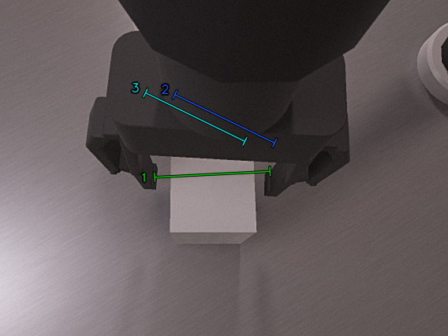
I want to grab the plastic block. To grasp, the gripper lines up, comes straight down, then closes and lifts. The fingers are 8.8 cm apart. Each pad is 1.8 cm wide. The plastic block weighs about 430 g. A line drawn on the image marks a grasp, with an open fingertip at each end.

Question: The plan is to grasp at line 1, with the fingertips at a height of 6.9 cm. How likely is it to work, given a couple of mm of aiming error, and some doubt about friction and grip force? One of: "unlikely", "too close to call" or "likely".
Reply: likely
